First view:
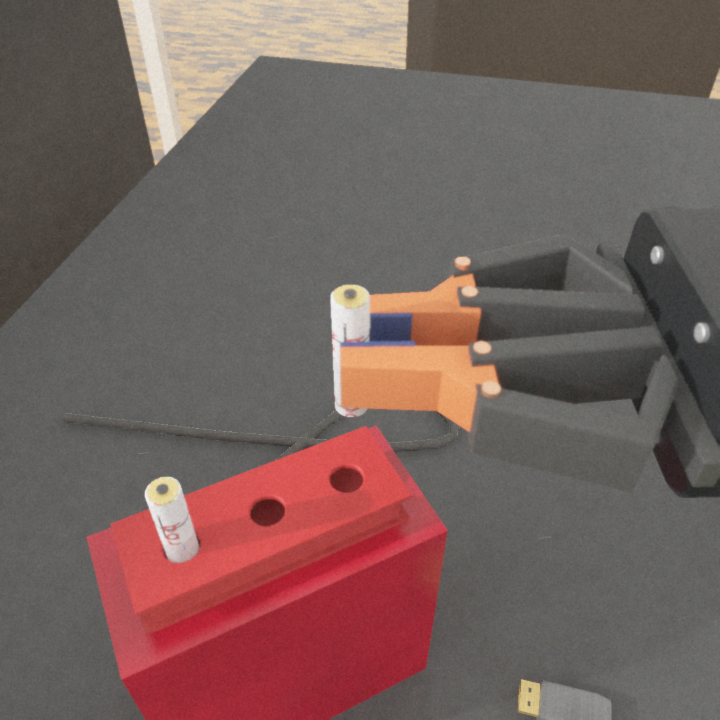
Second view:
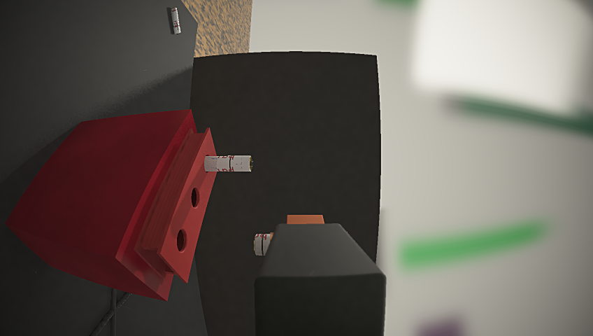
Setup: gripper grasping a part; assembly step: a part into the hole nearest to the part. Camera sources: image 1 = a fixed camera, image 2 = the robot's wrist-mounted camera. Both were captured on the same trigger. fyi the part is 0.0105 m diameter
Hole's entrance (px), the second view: x=182, y=240
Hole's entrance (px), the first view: x=346, y=478
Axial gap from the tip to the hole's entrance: 40.6 mm
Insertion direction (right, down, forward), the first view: [0.00, 0.72, 0.69]
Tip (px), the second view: x=255, y=244
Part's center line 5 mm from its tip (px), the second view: x=265, y=244
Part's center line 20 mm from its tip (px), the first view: x=351, y=359
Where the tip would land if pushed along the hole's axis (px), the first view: x=352, y=482
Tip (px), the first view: x=351, y=405
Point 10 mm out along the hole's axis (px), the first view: x=346, y=460
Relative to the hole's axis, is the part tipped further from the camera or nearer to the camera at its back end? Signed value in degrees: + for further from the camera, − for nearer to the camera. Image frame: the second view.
0
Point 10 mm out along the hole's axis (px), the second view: x=199, y=242
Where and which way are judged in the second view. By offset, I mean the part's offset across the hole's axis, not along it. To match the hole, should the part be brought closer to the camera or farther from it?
Farther
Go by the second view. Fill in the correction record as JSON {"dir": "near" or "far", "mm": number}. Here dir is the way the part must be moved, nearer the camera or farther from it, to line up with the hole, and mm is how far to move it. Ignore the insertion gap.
{"dir": "far", "mm": 3.0}
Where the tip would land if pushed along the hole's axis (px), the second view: x=179, y=239
